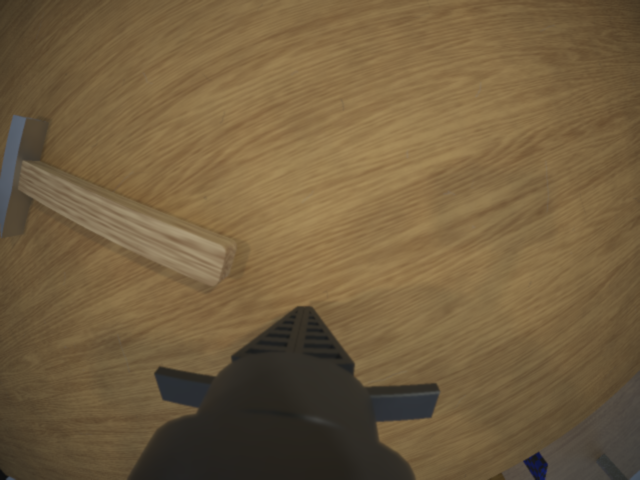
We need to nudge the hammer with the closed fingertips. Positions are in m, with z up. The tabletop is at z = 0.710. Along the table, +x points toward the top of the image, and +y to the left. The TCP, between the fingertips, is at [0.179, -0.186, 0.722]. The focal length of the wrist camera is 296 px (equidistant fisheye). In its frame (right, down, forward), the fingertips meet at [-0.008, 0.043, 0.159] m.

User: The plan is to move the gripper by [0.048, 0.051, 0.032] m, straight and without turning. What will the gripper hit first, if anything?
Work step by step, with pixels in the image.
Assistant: Path of the gripper's tip: [304, 318] to [184, 240]
Height above the table: 0.012 m to 0.043 m
Nothing is in the way.
Answer: Nothing

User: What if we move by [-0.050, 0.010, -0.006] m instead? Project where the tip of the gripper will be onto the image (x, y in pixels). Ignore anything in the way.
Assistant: [291, 385]
